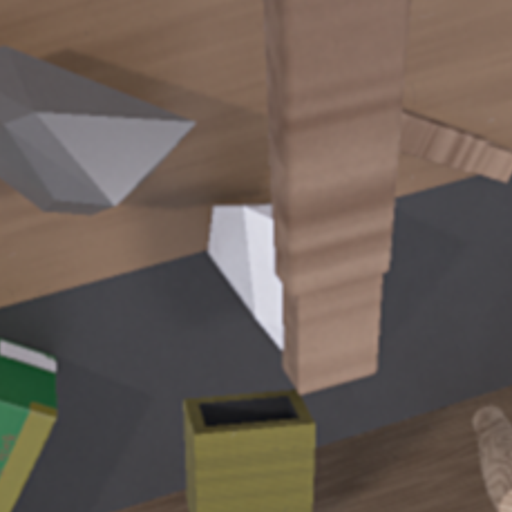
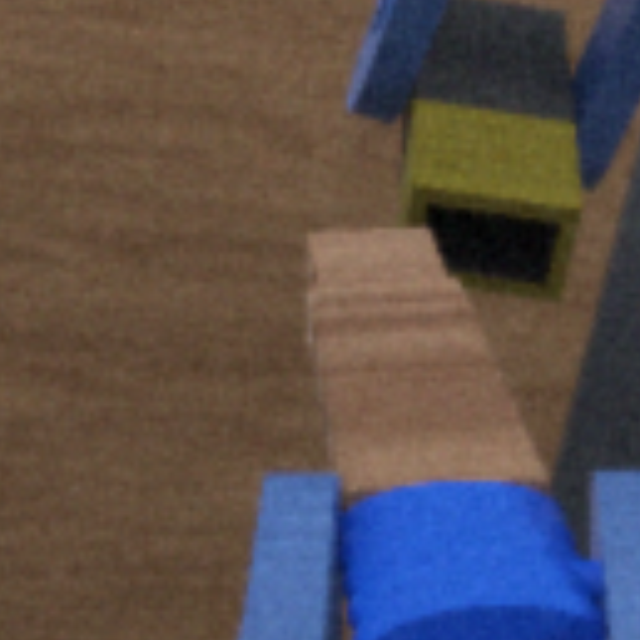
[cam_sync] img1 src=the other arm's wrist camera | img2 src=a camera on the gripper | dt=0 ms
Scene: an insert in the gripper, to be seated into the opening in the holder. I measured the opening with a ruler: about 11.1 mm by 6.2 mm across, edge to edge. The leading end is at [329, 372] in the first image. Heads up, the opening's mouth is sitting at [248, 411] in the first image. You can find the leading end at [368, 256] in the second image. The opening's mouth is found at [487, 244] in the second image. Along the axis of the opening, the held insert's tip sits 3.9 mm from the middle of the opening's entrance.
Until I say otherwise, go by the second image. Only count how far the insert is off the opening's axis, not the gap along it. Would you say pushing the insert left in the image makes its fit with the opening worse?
Yes
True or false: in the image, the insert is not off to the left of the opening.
False
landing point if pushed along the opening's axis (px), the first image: [327, 402]
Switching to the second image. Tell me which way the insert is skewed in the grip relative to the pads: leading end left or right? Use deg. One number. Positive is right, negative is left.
-7.3
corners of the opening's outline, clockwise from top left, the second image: [427, 202], [560, 222], [546, 285], [415, 266]
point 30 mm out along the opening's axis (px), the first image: [248, 148]
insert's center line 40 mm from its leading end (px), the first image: [336, 25]
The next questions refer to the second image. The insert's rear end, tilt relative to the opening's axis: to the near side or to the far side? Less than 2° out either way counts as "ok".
near side
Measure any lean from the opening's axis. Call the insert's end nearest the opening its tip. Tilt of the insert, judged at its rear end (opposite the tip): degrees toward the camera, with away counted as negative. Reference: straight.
13.3°
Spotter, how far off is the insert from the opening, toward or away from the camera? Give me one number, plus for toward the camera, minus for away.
+0.9 mm
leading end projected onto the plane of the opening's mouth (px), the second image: [369, 232]
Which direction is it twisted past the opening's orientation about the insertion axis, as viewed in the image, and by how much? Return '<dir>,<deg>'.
counterclockwise,9.6
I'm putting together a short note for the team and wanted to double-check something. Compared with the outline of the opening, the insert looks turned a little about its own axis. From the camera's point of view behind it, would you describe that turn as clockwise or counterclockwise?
Counterclockwise
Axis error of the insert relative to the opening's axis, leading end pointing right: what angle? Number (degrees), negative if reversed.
-7.0
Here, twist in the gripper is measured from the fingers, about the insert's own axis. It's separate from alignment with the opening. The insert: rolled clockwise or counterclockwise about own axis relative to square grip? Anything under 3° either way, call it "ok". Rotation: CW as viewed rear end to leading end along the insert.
ok
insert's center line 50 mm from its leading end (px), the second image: [442, 505]
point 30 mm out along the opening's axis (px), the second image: [491, 457]
